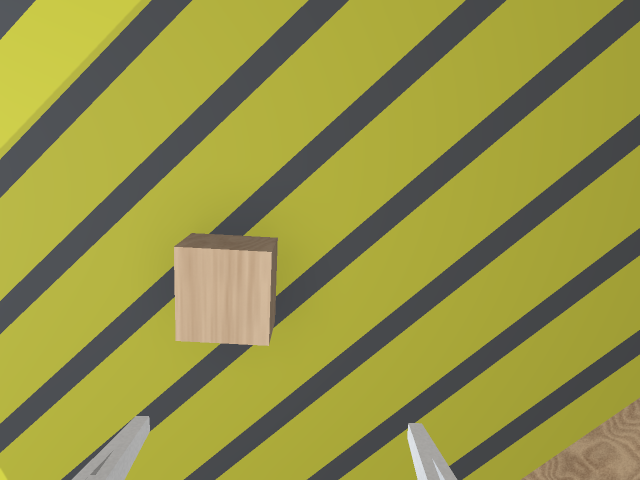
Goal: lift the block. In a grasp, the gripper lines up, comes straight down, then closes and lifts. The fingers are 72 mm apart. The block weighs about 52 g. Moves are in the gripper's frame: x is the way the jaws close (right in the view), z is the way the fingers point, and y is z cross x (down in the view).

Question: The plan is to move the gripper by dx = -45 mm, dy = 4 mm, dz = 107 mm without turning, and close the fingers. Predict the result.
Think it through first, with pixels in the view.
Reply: Open fingertips: (139, 297) and (281, 301)
Their height above the table: 41 mm
Way in: clear.
Between the pads: nothing. They close 8 mm short of it.
Answer: The fingers miss it, and close on air.

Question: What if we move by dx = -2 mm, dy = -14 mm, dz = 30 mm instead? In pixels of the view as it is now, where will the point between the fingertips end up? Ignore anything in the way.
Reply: (282, 333)

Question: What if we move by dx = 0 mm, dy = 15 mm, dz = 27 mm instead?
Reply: (285, 416)

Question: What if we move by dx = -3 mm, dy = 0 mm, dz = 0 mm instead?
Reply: (269, 426)

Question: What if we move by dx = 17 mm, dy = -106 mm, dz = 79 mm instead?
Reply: (341, 66)

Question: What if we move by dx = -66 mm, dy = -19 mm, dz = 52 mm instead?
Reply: (118, 293)
